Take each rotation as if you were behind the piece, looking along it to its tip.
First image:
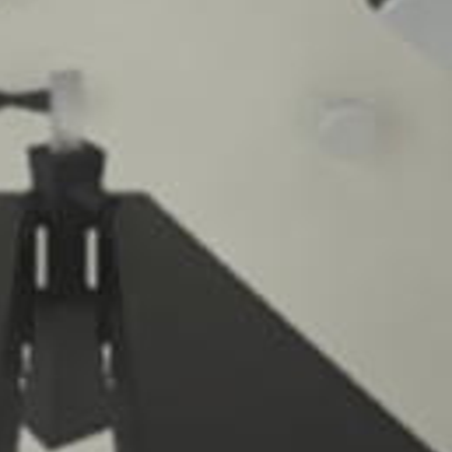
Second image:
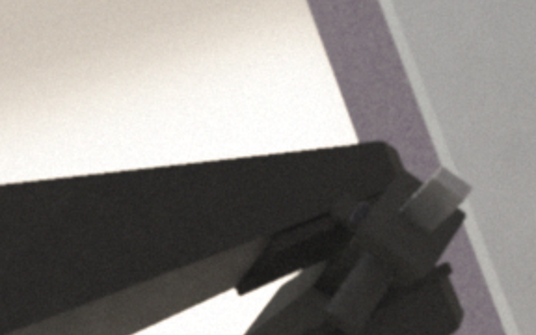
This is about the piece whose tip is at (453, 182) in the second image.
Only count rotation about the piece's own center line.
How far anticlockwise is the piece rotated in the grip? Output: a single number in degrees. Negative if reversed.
-32
